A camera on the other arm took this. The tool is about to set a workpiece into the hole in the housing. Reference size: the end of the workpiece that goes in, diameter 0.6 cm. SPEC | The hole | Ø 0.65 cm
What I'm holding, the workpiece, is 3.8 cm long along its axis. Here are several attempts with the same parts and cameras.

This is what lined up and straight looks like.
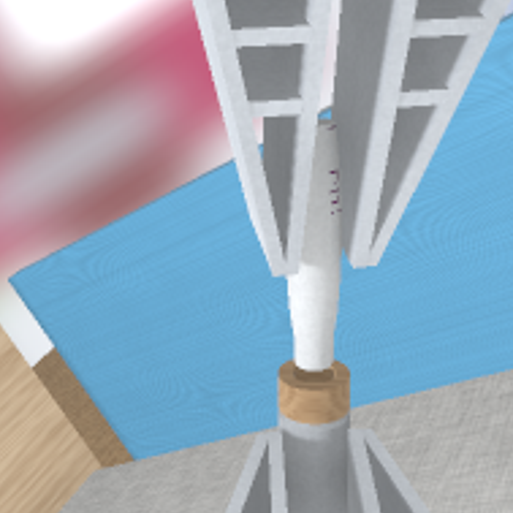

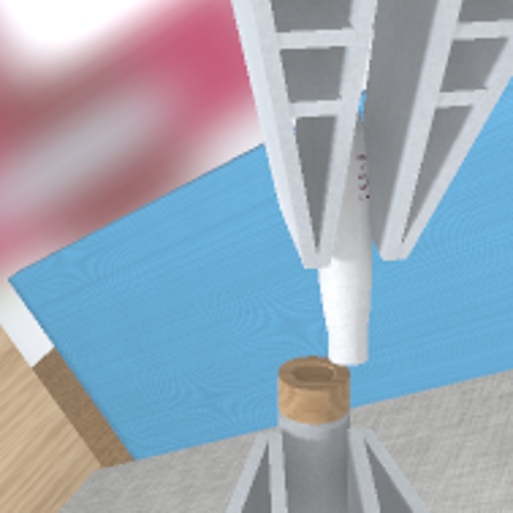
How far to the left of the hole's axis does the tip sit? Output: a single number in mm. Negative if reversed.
-5.4
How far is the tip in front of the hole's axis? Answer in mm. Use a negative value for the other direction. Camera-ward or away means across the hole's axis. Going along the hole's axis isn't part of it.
+1.0
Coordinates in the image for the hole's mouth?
[313, 372]
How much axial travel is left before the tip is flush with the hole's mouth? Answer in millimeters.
3.0 mm

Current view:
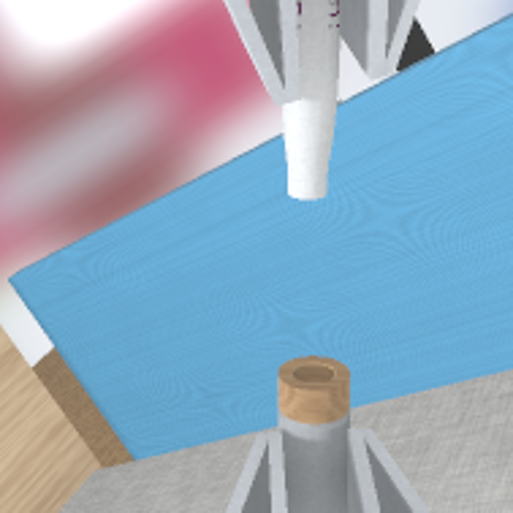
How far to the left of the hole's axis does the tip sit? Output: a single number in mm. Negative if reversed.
+0.9
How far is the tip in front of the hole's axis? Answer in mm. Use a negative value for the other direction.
-4.7
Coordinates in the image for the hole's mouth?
[313, 372]
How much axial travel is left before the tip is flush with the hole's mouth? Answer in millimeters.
27.9 mm

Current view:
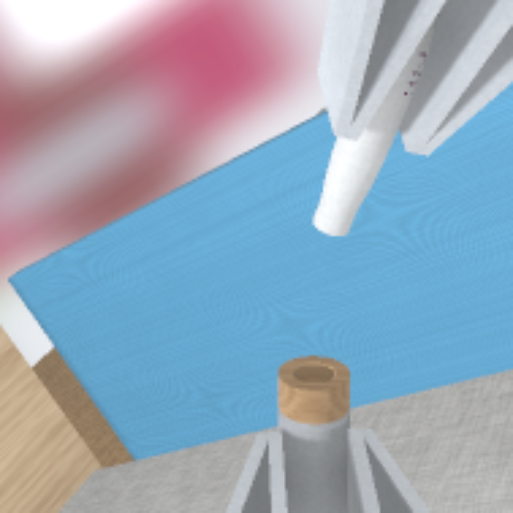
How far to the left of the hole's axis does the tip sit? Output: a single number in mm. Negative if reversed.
-2.6
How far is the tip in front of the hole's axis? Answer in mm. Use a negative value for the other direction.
-10.7
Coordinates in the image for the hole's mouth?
[313, 372]
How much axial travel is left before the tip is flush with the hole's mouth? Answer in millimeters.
20.6 mm

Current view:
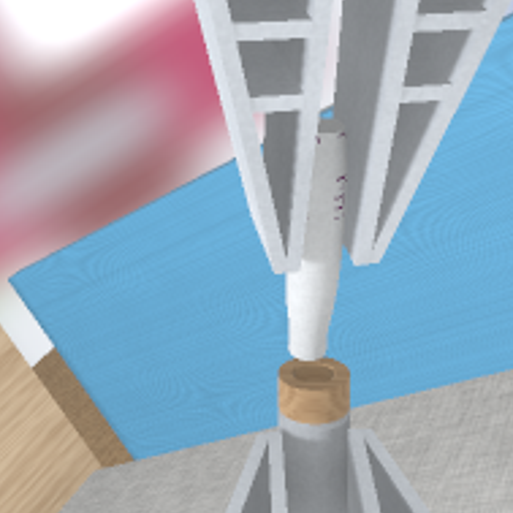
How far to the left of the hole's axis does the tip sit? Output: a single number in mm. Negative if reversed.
+1.0
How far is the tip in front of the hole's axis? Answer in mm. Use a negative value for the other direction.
-2.5
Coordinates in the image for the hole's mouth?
[313, 372]
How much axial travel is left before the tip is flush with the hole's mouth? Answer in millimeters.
2.7 mm

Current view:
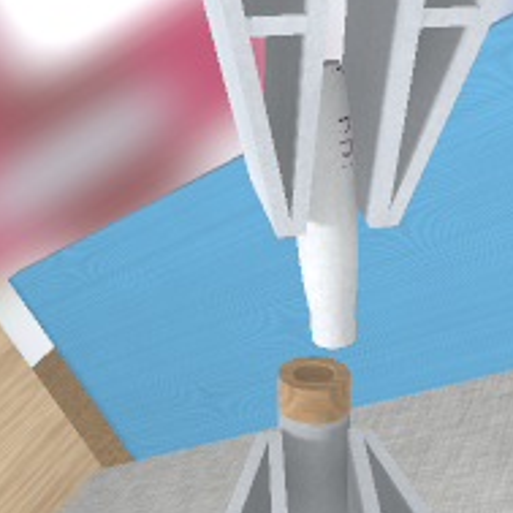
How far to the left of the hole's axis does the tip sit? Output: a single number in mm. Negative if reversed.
-3.0
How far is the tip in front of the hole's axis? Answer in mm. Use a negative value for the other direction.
+12.1
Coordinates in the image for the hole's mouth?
[313, 372]
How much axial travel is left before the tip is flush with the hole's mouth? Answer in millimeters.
11.7 mm

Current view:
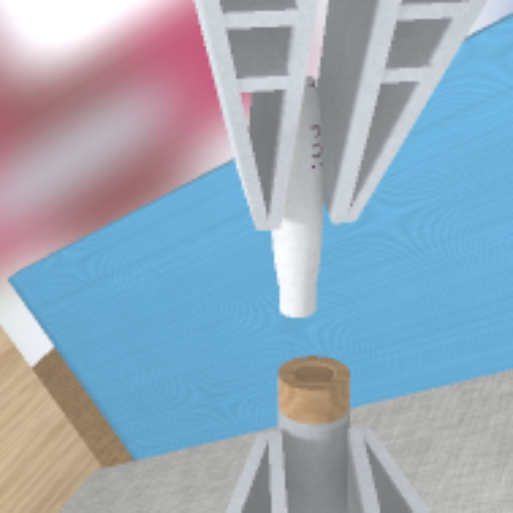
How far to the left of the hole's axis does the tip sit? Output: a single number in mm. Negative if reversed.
+2.5
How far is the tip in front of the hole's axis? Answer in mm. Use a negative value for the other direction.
-8.6
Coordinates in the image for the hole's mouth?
[313, 372]
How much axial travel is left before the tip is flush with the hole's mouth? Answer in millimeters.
6.9 mm

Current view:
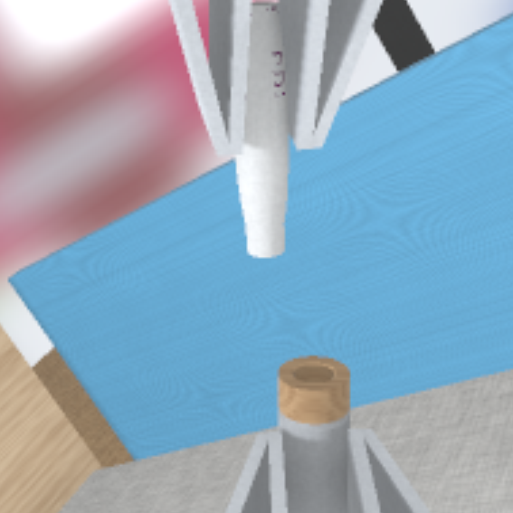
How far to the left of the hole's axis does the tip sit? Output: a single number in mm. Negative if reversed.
+7.3
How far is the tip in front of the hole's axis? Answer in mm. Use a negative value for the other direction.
-6.6
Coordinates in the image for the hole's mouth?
[313, 372]
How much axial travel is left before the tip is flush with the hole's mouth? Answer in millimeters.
18.1 mm
